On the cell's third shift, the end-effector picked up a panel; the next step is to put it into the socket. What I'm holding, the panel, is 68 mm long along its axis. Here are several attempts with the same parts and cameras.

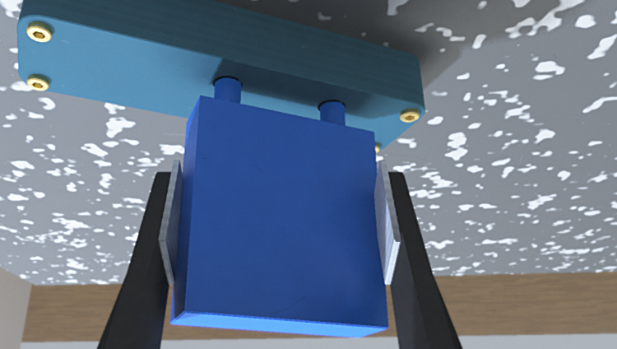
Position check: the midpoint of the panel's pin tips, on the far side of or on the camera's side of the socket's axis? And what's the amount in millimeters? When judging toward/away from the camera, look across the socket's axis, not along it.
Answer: 0 mm
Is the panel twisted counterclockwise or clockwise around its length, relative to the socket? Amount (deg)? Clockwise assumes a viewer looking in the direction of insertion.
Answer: 0.0°
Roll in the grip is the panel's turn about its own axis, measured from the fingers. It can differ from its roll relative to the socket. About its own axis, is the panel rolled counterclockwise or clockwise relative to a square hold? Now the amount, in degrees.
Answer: clockwise, 21.7°
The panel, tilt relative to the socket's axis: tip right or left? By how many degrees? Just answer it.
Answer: right, 0.1°
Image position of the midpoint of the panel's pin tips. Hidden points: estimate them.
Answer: [281, 95]
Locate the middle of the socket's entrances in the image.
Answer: [281, 96]
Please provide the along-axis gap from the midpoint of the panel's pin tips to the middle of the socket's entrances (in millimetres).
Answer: 0 mm

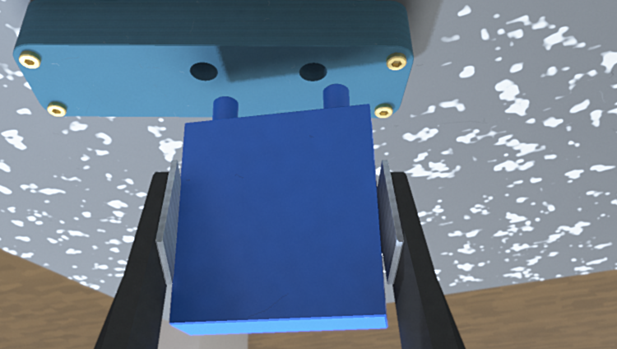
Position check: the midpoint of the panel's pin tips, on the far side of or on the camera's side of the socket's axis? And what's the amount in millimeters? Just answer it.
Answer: 0 mm
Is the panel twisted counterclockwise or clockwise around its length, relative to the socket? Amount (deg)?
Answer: counterclockwise, 11.3°
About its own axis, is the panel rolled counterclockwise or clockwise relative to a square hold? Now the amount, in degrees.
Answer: counterclockwise, 11.3°
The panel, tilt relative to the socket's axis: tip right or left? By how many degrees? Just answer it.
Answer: left, 0.5°
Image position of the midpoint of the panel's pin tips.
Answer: [279, 96]
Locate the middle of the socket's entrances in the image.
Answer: [258, 71]
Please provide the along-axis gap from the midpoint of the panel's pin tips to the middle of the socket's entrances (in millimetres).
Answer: 9 mm

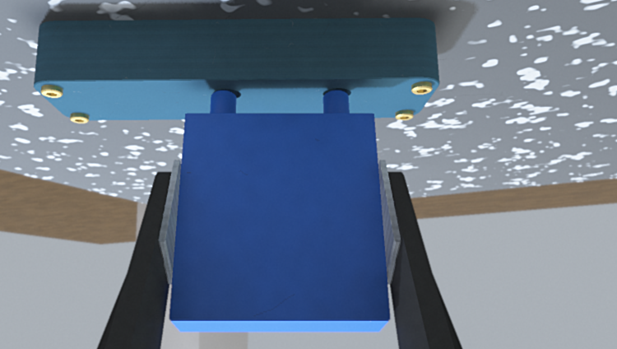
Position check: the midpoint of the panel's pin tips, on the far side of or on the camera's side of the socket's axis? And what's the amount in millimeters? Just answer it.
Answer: camera's side, 3 mm
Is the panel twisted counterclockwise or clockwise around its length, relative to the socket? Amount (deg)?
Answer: 0.0°
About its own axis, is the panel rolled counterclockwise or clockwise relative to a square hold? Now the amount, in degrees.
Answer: 0.0°
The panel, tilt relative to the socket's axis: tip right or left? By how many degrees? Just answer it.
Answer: right, 0.5°
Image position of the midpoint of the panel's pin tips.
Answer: [279, 96]
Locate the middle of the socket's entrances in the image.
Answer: [282, 93]
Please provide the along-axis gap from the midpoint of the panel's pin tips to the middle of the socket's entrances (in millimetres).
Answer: 2 mm

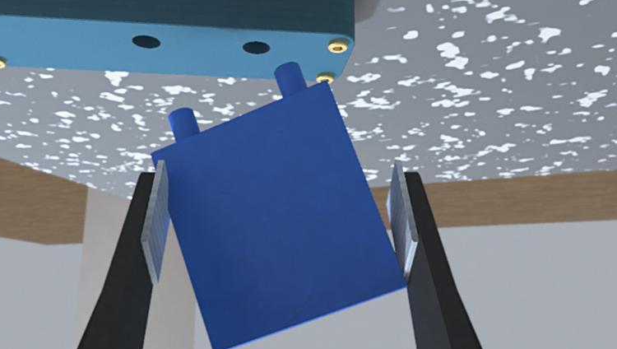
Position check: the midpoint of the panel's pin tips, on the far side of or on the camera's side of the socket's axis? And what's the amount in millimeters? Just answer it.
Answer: camera's side, 8 mm
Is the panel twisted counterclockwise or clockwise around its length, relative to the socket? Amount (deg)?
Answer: counterclockwise, 17.8°
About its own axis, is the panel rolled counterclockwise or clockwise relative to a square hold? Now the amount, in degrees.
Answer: counterclockwise, 12.6°
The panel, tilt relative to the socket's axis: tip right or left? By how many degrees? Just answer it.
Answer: left, 20.5°
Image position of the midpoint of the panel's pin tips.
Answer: [231, 90]
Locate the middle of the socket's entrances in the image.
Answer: [201, 44]
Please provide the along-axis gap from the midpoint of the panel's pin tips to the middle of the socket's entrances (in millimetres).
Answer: 17 mm

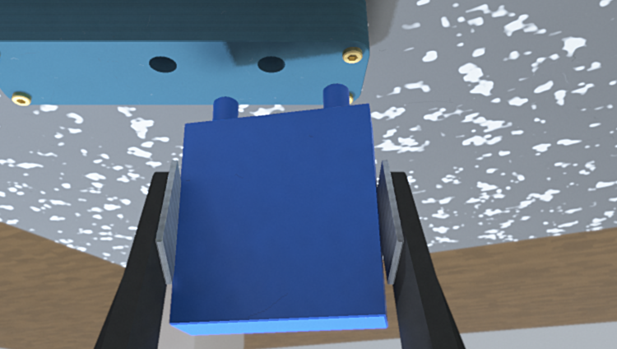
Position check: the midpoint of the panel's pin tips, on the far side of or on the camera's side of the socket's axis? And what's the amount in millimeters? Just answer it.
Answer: camera's side, 2 mm
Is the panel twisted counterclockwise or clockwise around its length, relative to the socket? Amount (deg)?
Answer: counterclockwise, 11.9°
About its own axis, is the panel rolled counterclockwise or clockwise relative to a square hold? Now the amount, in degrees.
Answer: counterclockwise, 11.9°
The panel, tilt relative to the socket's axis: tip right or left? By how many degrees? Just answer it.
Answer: 0.0°
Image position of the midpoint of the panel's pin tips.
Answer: [279, 96]
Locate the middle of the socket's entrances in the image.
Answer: [217, 64]
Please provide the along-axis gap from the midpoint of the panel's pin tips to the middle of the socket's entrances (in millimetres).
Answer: 12 mm

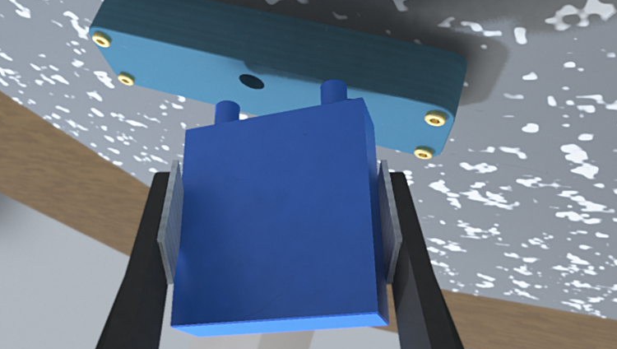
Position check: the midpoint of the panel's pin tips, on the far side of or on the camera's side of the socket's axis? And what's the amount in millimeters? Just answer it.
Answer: camera's side, 6 mm
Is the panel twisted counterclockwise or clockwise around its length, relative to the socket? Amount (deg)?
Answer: counterclockwise, 14.7°
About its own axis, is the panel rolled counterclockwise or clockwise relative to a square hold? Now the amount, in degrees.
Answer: counterclockwise, 19.3°
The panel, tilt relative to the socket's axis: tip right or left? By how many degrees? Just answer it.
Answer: left, 17.1°
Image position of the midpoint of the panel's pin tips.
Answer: [279, 96]
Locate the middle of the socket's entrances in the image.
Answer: [301, 93]
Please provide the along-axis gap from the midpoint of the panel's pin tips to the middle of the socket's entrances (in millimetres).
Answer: 6 mm

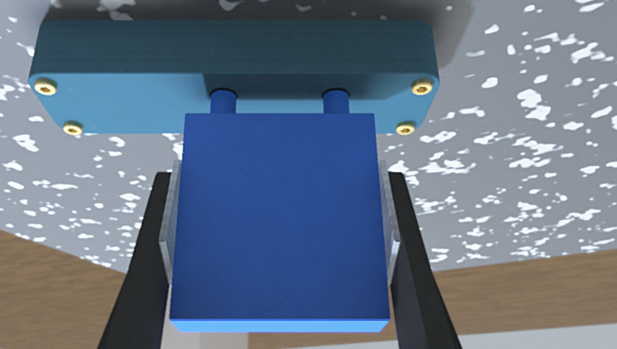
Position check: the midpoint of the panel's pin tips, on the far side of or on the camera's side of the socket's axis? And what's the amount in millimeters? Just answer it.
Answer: 0 mm
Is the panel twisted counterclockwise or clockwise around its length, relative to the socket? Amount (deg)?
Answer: 0.0°
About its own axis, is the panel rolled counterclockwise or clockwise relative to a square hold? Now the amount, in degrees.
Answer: 0.0°
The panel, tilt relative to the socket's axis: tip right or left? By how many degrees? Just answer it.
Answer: 0.0°
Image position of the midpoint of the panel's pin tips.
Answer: [279, 96]
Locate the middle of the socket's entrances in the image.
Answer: [279, 95]
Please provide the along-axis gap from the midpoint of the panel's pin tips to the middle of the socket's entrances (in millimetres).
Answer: 0 mm

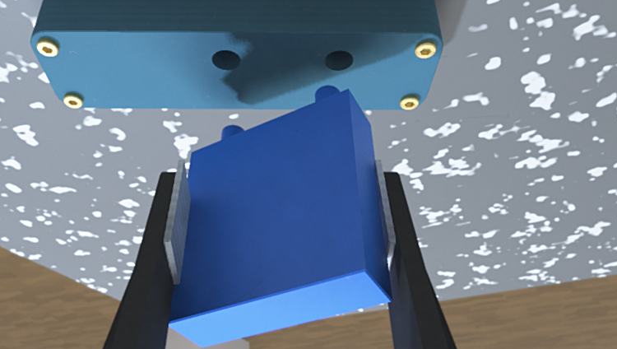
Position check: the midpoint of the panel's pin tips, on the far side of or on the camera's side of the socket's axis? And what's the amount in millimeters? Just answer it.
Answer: far side, 14 mm
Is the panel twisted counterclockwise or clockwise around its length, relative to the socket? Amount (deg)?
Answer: counterclockwise, 29.8°
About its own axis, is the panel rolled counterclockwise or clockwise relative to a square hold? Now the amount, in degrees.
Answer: counterclockwise, 29.7°
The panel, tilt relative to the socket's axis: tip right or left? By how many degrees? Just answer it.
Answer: right, 0.5°
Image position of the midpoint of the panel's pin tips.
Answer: [278, 113]
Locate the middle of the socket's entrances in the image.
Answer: [282, 60]
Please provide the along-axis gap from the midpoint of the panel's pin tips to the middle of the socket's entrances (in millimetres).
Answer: 9 mm
